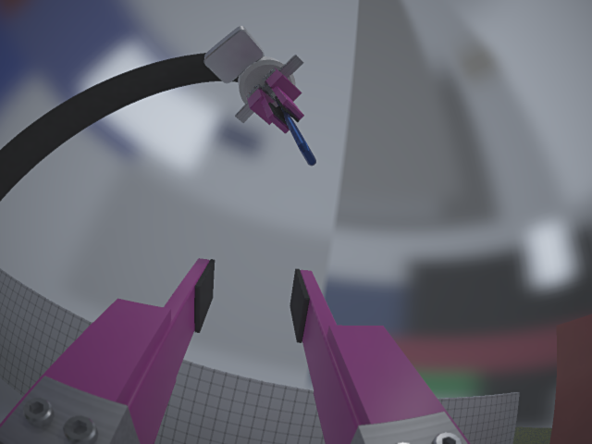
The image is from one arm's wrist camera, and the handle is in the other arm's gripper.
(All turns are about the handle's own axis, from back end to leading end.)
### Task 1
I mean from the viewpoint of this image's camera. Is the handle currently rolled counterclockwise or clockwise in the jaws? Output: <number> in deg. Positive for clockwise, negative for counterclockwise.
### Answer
16

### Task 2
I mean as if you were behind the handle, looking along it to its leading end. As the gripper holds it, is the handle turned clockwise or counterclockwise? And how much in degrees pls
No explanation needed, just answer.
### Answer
Counterclockwise, 16 degrees
